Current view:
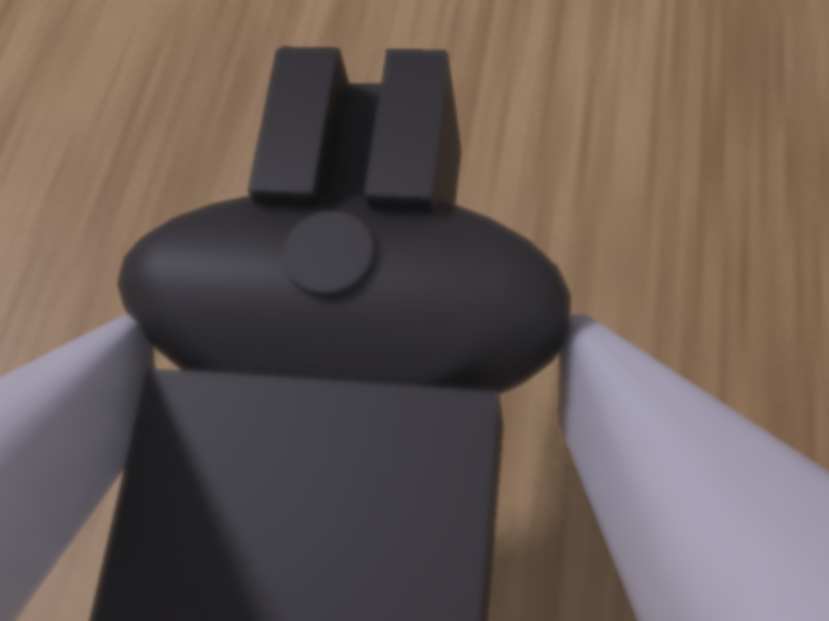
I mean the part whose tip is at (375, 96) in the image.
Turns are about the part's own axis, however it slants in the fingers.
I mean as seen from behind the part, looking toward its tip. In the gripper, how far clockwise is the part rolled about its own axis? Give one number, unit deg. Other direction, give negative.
-6.5
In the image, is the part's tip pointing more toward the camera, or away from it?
Away
